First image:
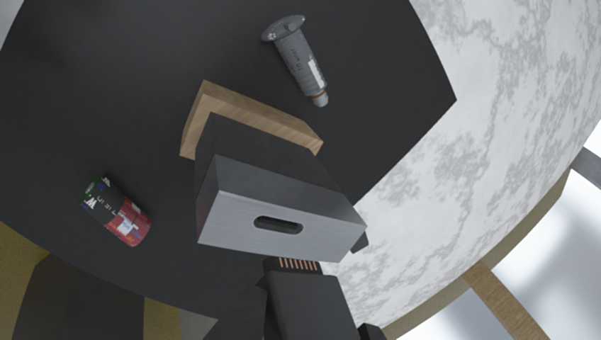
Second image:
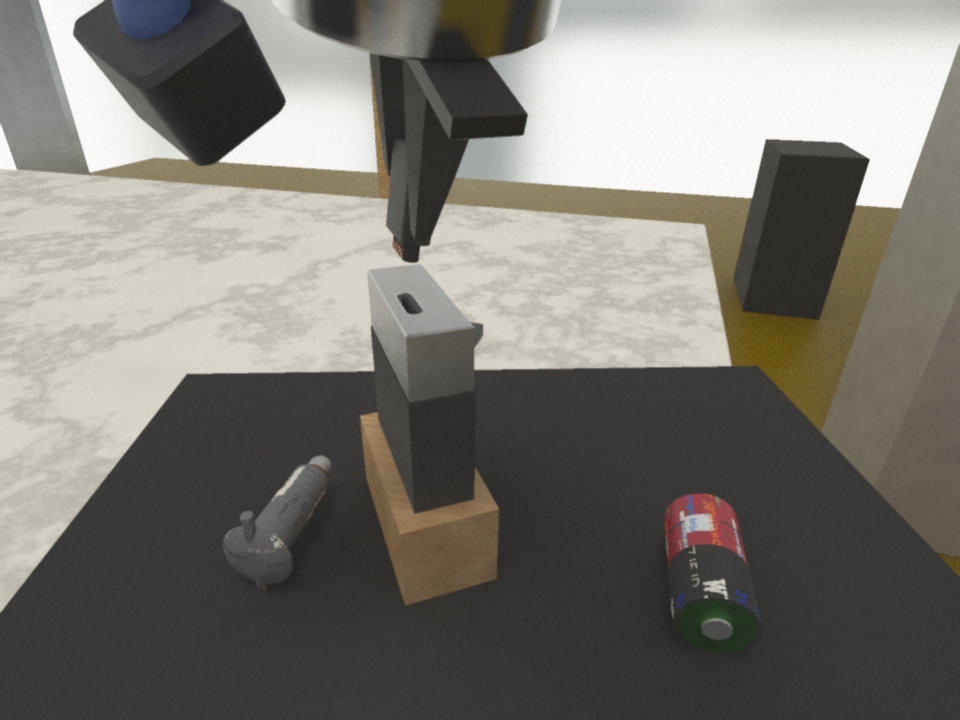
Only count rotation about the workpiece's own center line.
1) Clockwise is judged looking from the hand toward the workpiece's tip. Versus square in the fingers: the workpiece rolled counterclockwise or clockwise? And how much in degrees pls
clockwise, 4°
